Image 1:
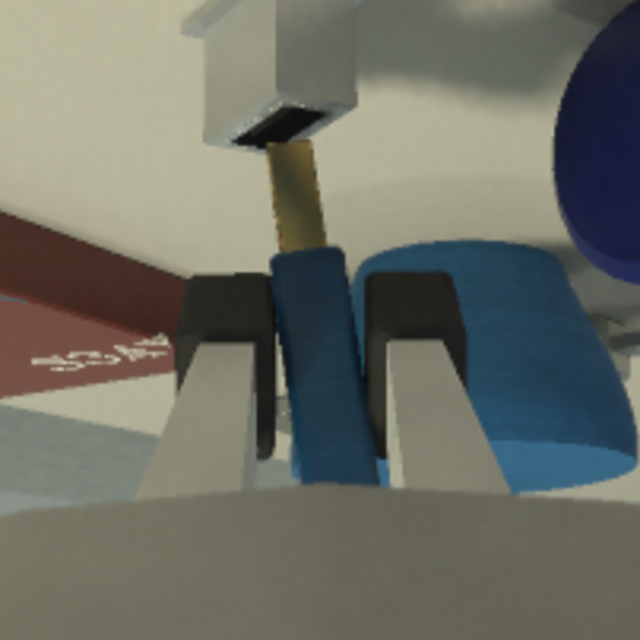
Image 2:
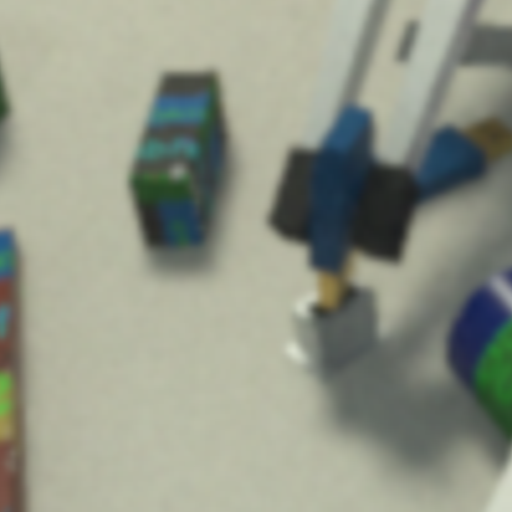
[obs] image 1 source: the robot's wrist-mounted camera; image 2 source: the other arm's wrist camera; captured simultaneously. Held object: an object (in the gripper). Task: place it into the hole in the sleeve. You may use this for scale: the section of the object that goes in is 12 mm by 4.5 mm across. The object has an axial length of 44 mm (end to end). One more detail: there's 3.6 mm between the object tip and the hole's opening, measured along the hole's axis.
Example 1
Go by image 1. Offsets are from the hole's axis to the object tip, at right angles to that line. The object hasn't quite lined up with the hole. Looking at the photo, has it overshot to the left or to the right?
It has overshot to the right.
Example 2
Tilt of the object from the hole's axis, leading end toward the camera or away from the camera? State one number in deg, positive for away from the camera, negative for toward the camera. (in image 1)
+1.3
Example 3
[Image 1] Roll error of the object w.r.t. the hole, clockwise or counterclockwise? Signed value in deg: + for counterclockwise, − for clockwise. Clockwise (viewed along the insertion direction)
+29.0
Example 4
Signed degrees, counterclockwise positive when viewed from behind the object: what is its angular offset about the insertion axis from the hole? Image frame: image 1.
+29.0
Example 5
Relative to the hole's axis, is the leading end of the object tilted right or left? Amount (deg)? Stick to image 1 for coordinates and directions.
left, 7.8°
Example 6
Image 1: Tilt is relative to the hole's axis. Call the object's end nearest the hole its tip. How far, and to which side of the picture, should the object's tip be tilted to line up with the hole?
7.8° to the right
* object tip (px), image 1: [289, 161]
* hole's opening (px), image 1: [278, 128]
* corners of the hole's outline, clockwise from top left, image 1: [228, 142], [284, 104], [330, 112], [272, 150]
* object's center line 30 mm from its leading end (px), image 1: [333, 451]
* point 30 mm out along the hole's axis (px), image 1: [279, 419]
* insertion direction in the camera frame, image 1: [-0.01, -0.97, 0.24]
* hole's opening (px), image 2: [333, 299]
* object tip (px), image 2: [336, 288]
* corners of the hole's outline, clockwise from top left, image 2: [303, 307], [348, 279], [362, 290], [317, 319]
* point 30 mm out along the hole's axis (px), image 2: [319, 191]
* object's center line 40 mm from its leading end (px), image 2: [345, 142]
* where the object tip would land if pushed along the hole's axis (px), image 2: [337, 300]
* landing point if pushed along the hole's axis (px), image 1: [289, 128]
